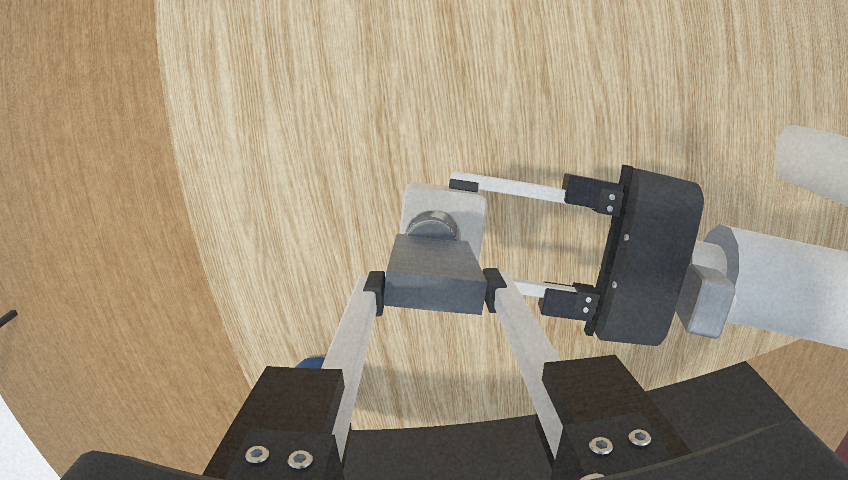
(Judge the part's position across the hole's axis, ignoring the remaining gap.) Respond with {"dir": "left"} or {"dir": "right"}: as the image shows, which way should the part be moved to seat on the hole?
{"dir": "right"}

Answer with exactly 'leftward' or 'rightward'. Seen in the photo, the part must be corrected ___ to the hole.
rightward

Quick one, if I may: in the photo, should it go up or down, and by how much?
Down, 1 mm

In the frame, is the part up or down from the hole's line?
It's up from the line in the frame.

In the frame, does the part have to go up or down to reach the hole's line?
It has to go down in the frame.
